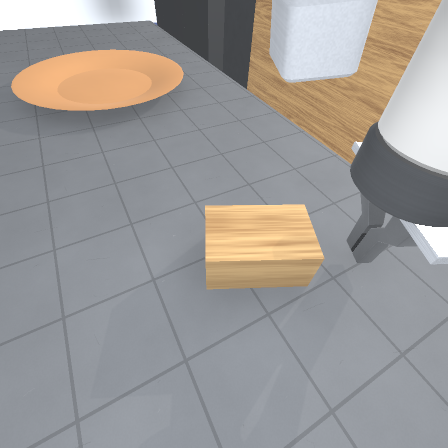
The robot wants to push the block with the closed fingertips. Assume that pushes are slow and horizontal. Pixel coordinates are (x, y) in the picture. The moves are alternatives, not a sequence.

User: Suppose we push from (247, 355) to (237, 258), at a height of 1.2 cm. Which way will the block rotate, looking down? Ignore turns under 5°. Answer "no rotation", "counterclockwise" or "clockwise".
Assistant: clockwise

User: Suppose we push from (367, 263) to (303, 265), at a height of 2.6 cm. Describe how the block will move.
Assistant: It slides, and turns clockwise by about 5° (seen from above).

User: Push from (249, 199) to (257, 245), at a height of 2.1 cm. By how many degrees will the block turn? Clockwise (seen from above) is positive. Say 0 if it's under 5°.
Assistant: 0

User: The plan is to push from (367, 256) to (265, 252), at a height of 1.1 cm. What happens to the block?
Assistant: It slides along with almost no turn.

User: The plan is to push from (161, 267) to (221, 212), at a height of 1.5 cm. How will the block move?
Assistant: It slides, and turns clockwise by about 25° (seen from above).

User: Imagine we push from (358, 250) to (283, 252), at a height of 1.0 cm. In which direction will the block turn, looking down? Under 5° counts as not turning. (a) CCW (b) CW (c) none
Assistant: c

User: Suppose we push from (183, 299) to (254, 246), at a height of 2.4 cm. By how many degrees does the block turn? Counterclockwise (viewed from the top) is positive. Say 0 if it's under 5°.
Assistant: -22
